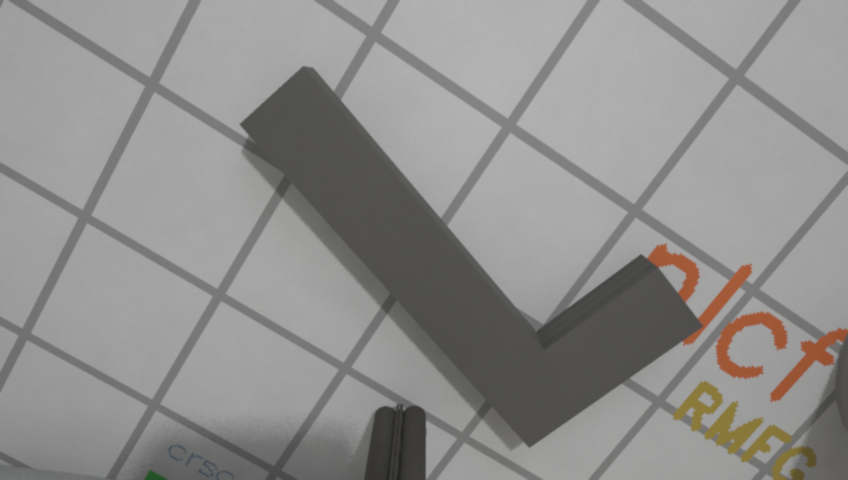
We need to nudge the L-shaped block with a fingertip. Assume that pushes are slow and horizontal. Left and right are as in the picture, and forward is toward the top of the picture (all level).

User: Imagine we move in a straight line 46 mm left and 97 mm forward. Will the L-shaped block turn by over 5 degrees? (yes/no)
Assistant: no

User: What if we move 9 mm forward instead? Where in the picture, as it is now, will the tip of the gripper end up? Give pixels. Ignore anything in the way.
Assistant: (400, 389)

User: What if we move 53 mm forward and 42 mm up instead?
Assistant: (385, 280)

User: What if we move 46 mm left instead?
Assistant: (226, 419)

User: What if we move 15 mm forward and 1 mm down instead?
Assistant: (400, 367)
